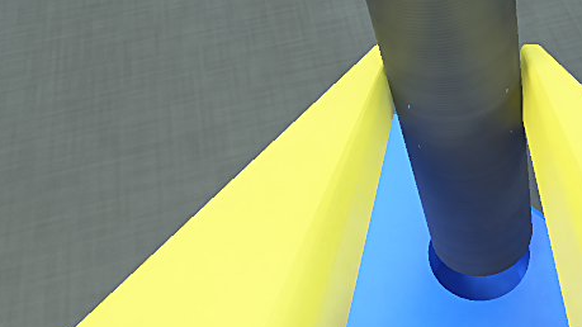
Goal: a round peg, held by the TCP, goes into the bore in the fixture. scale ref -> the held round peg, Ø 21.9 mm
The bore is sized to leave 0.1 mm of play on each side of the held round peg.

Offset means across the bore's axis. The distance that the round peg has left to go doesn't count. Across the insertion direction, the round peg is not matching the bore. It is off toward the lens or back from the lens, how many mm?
Back from the lens, 2.7 mm.
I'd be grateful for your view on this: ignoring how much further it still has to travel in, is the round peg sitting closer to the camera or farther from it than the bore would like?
farther
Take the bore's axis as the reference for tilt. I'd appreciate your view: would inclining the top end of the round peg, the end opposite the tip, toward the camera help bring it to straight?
Yes
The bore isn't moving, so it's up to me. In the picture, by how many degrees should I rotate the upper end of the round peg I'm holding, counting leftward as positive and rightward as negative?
-7°
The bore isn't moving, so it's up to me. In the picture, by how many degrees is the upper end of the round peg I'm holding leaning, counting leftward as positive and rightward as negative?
7°
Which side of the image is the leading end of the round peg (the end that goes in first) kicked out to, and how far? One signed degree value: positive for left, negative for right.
-7°
